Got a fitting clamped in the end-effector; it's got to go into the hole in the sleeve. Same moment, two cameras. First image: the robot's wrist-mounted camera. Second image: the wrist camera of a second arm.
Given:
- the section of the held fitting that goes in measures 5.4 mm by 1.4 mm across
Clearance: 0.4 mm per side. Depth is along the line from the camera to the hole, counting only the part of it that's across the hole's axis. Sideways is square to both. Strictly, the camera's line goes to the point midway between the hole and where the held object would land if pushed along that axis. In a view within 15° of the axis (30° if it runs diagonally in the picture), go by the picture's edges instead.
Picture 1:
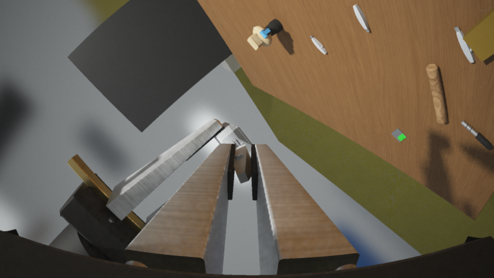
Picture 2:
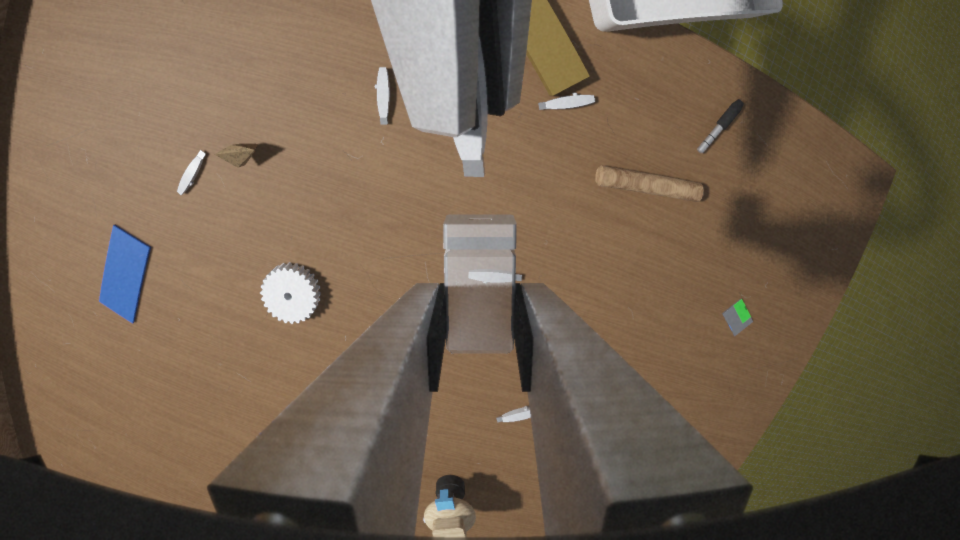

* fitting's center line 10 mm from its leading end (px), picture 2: (471, 140)
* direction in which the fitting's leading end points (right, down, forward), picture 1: [-0.01, -0.31, 0.95]
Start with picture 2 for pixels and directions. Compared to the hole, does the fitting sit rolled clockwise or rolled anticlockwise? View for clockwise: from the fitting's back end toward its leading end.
clockwise
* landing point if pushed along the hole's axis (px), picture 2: (474, 219)
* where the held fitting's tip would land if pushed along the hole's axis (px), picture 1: (237, 142)
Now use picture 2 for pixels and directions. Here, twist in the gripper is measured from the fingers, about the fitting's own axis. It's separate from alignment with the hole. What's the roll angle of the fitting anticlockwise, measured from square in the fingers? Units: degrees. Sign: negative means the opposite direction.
23.0
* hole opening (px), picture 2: (479, 219)
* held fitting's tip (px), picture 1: (243, 145)
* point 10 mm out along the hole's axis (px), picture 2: (479, 182)
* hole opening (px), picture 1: (238, 144)
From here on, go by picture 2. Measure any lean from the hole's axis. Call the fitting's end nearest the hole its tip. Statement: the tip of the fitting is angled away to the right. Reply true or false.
true
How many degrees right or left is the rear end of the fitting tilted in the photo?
5.1° left.
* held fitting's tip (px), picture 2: (474, 175)
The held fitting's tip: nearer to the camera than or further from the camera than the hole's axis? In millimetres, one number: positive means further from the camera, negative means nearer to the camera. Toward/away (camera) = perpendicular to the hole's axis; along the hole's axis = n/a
0.1
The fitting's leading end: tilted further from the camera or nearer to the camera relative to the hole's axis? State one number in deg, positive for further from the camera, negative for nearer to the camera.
20.1
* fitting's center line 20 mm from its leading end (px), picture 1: (243, 158)
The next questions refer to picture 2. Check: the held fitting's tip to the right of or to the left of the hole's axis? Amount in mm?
left, 1.4 mm
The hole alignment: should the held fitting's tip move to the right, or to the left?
right
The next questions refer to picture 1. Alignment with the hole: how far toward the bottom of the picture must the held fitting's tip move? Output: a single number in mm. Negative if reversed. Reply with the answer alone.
0.5
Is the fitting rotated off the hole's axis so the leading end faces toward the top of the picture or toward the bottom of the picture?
up
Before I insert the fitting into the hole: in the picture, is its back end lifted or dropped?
Dropped
